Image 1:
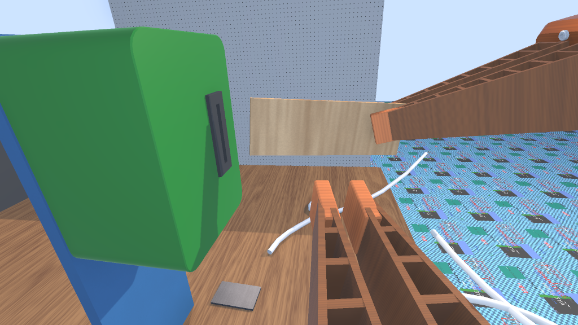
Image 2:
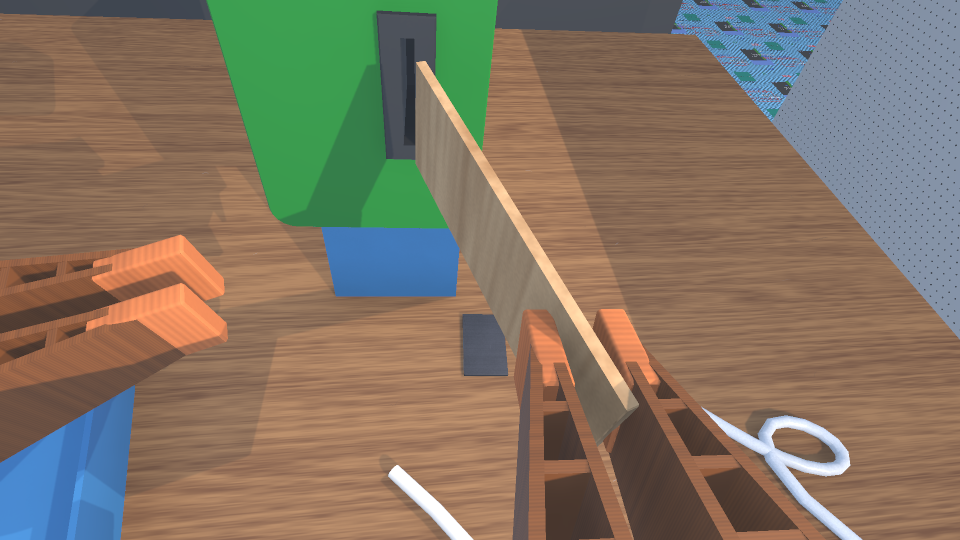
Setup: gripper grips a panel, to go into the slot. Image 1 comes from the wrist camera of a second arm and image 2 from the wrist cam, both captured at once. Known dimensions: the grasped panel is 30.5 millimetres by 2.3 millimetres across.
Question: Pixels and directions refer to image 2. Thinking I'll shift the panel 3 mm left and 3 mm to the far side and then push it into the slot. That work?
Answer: Not yet. Swing the panel's back end 21.2° left and 5.5° to the near side, pivoting on its tip. Then make that move, and guide it straight in.
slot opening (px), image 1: [222, 134]
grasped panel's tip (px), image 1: [249, 127]
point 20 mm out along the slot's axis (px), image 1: [258, 135]
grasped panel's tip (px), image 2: [419, 116]
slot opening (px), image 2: [408, 96]
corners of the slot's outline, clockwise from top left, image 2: [399, 38], [414, 38], [415, 145], [403, 145]
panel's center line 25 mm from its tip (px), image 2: [457, 184]
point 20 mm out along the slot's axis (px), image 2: [406, 138]
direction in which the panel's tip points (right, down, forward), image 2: [-0.40, -0.77, 0.49]
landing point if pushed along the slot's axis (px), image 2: [420, 86]
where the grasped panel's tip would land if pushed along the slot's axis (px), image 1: [223, 127]

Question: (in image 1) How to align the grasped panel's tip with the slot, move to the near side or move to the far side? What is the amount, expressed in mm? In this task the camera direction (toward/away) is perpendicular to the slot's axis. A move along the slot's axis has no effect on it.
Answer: 2 mm to the near side

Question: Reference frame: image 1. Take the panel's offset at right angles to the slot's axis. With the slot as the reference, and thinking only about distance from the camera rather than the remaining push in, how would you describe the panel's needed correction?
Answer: Closer to the camera
